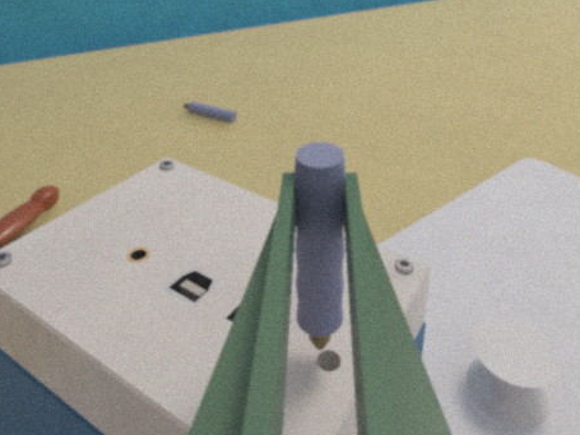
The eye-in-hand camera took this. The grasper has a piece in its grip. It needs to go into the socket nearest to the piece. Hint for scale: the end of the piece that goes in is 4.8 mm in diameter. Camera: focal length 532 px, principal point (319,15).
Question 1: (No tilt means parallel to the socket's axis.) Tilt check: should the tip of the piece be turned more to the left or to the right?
left
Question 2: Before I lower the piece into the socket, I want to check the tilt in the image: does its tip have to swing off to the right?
No
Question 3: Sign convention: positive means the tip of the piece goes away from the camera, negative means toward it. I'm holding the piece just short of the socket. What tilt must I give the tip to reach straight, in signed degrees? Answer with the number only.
-1.9
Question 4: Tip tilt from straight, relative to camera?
1.9° away from the camera.
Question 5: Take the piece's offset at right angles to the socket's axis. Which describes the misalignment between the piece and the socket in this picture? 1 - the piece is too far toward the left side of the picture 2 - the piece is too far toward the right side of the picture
1
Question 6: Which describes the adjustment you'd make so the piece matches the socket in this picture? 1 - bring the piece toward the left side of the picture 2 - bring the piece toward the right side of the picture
2
